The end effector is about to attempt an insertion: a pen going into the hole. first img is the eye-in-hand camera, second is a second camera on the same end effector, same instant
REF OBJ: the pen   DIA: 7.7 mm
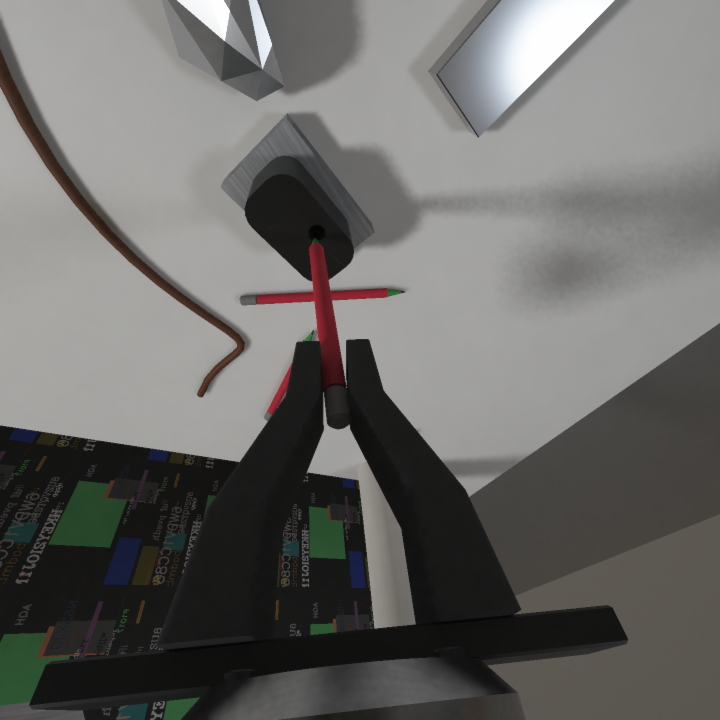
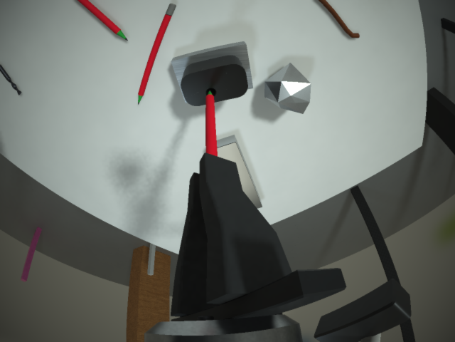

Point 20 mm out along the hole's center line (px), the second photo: [211, 101]
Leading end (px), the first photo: [314, 237]
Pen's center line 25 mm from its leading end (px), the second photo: [210, 103]
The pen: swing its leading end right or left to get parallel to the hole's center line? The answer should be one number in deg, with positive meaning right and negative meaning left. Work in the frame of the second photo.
0
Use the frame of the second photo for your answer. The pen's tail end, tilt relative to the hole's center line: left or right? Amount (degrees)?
0°
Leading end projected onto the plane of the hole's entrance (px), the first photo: [314, 237]
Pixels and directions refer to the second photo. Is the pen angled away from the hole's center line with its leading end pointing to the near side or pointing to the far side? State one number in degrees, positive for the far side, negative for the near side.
-2
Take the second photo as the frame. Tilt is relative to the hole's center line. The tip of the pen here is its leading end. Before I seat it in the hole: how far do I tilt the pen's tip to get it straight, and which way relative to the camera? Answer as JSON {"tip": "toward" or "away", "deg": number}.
{"tip": "away", "deg": 2}
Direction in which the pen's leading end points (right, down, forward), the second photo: [-0.08, -0.75, 0.66]
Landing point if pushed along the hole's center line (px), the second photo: [209, 90]
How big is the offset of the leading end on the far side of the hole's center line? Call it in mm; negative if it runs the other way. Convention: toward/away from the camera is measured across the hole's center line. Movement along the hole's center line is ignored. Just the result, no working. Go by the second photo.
-2.5
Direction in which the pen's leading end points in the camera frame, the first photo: [-0.15, -0.68, 0.72]
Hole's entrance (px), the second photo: [211, 92]
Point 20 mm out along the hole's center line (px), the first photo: [318, 250]
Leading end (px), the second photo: [209, 90]
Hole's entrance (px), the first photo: [317, 233]
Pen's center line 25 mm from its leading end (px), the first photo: [317, 258]
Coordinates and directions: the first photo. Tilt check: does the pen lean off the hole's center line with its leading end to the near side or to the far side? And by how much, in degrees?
Far side, 1°
